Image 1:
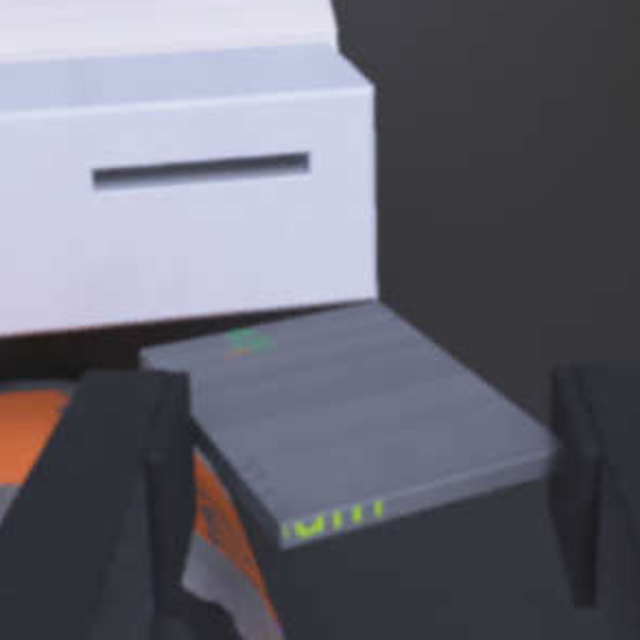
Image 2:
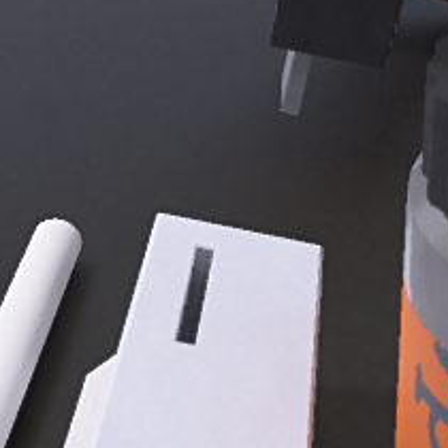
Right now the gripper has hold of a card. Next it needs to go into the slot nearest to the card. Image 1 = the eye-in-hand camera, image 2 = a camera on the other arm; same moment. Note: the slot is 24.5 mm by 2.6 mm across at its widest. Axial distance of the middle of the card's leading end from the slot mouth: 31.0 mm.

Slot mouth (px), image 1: (202, 173)
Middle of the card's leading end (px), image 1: (263, 334)
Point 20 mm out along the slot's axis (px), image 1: (225, 229)
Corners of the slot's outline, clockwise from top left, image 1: (92, 170), (309, 153), (310, 175), (94, 193)
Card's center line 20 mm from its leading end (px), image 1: (358, 426)
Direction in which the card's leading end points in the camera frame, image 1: [-0.42, -0.29, 0.86]
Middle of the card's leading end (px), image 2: (289, 96)
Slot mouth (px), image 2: (196, 291)
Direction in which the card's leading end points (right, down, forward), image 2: [-0.22, 0.91, 0.35]
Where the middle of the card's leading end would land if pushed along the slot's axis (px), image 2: (244, 294)
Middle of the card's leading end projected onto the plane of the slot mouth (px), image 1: (222, 228)
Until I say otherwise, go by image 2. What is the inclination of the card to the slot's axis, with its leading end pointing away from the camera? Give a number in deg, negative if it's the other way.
-14
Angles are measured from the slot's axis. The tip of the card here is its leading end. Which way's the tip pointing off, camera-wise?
Toward the camera.
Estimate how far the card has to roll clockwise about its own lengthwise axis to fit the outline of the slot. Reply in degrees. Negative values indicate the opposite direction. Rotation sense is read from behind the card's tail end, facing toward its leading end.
0
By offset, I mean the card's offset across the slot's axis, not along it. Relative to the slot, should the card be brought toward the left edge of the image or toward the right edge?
It should be brought toward the left edge.
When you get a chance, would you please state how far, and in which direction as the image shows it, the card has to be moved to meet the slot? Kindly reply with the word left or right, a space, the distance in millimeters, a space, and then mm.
left 6.8 mm
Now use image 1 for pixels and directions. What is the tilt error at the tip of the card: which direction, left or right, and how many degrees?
Left, 13°
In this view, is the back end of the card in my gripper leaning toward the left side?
No
